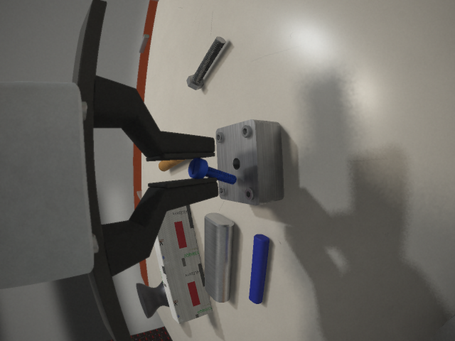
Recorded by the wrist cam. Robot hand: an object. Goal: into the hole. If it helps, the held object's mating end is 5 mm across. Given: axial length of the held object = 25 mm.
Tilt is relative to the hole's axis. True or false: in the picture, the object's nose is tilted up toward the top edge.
False
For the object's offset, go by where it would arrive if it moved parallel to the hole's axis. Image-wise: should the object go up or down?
Up
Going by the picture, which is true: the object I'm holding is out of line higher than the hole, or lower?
lower
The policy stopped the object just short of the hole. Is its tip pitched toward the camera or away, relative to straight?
Its tip is pitched away from the camera.
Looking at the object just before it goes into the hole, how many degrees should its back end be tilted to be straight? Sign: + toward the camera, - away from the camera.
-11°
